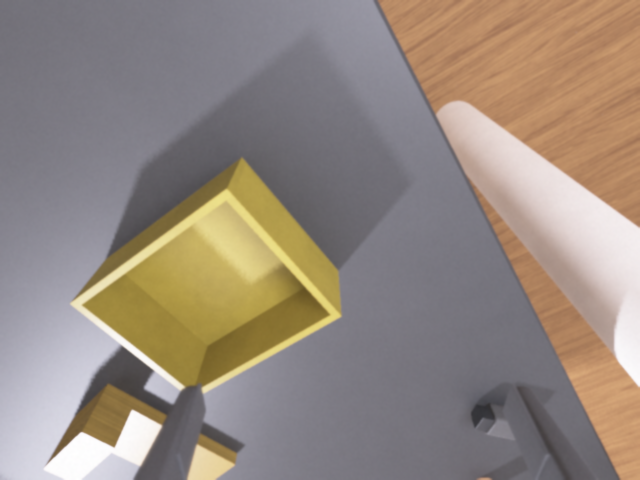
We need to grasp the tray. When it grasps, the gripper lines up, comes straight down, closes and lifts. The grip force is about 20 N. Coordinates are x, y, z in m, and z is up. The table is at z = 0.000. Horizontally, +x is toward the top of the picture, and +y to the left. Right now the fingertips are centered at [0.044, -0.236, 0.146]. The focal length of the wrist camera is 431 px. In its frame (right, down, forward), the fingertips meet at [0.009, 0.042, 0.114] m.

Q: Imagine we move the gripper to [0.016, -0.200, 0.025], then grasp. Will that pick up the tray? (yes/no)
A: yes
